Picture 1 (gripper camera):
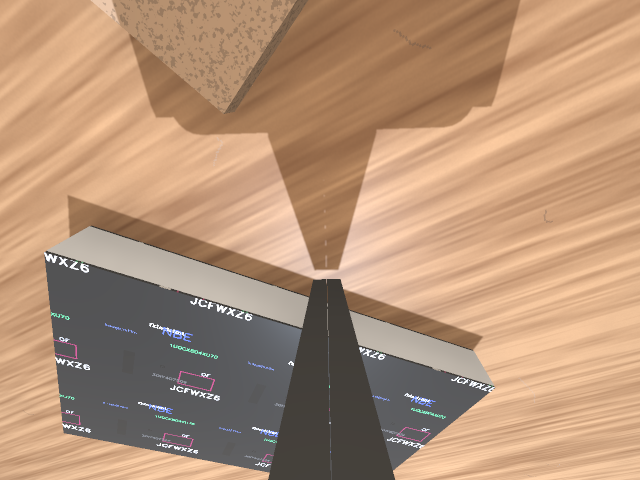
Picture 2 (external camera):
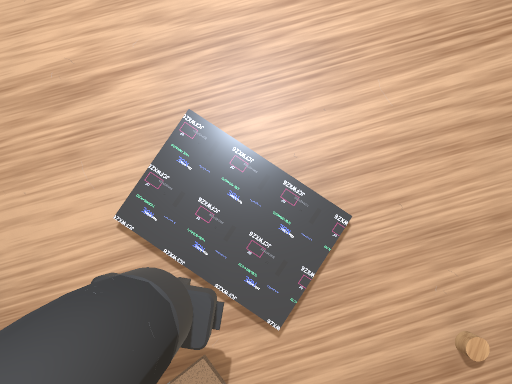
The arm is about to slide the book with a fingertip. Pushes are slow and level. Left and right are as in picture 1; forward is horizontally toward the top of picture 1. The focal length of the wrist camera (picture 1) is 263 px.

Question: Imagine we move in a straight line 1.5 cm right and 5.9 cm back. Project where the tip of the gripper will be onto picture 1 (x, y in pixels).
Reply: (353, 376)

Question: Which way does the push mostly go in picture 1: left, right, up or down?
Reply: down

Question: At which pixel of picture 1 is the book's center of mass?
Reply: (264, 392)

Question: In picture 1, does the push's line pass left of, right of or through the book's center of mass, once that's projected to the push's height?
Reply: Right of it

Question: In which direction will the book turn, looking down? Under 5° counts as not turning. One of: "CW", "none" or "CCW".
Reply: CW

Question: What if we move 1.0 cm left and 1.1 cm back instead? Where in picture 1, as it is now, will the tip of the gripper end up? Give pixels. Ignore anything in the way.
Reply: (304, 310)
